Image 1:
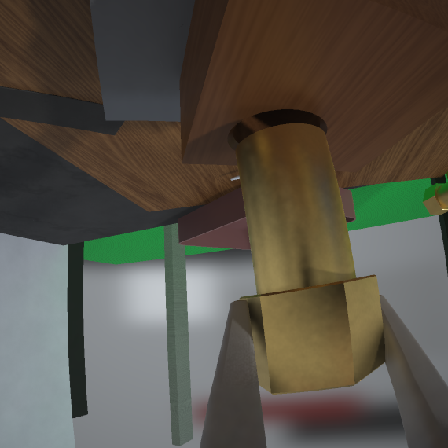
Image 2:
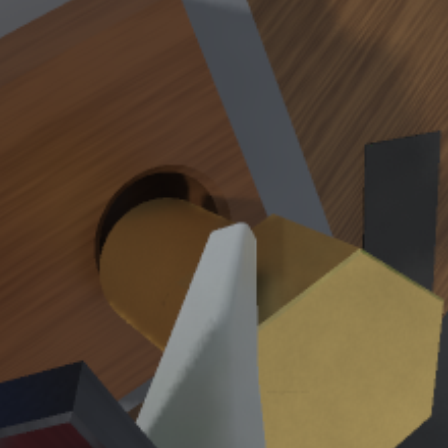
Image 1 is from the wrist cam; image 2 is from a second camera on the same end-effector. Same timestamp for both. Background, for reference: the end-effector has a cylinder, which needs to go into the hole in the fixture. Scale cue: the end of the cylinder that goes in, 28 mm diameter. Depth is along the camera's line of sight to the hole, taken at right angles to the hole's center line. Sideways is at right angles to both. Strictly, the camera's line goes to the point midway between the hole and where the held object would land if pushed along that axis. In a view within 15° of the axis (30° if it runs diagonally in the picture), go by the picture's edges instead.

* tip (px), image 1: (280,145)
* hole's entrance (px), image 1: (277,136)
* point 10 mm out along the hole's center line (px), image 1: (281,165)
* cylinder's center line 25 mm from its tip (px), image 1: (297,226)
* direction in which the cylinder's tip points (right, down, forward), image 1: [-0.12, -0.97, 0.23]
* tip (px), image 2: (162,263)
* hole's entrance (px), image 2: (165,238)
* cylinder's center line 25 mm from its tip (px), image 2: (218,298)
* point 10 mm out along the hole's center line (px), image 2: (186,253)
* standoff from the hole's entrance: 5.7 mm
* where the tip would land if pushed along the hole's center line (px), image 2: (151,255)
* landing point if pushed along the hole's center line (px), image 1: (278,129)

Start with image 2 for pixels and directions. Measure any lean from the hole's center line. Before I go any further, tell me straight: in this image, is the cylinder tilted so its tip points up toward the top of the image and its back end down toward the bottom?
No

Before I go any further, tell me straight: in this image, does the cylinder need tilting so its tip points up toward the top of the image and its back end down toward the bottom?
Yes

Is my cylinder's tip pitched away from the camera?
Yes.

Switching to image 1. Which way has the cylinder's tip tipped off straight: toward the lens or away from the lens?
Toward the lens, by 3°.

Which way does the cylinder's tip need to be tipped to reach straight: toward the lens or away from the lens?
Away from the lens, by 3°.
